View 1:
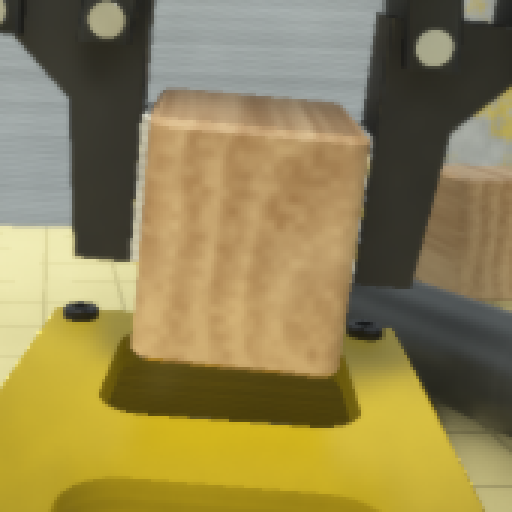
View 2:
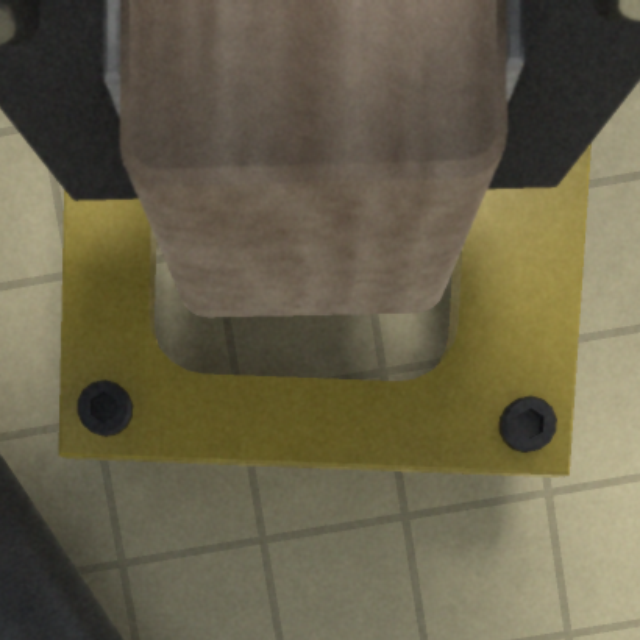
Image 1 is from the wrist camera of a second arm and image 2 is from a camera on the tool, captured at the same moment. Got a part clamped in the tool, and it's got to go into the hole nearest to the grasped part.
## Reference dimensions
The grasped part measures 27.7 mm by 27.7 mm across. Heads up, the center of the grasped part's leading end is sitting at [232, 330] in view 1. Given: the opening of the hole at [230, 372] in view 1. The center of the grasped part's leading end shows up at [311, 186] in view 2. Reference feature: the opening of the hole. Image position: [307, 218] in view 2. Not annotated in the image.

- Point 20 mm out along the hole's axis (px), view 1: [236, 238]
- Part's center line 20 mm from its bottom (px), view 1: [246, 196]
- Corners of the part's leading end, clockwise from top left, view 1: [148, 289], [312, 305], [334, 379], [135, 359]
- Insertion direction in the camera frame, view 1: [-0.04, 0.99, 0.15]
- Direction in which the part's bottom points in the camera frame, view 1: [-0.08, 0.97, 0.24]
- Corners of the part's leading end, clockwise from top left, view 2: [188, 68], [435, 59], [435, 307], [188, 312]
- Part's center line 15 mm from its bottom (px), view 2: [311, 111]
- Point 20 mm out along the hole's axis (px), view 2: [317, 148]
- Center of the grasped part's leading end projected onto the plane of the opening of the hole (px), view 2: [308, 208]
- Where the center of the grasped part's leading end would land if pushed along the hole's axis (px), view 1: [229, 375]
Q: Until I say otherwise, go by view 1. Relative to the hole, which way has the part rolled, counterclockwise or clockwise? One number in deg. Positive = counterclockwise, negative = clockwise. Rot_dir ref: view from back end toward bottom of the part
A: +2
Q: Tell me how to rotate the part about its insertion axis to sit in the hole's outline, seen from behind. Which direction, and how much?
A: Clockwise, 2 degrees
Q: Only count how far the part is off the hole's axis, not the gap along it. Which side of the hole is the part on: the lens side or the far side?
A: the lens side
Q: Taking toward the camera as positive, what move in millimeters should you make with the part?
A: -1.2 mm
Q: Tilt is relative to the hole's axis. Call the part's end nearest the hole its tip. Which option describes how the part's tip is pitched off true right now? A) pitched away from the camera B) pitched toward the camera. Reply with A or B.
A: A
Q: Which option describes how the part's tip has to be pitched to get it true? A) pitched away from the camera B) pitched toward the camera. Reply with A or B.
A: B
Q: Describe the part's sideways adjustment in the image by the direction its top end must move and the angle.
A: Left, 3°
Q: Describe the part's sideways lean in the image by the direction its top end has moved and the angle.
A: Right, 3°
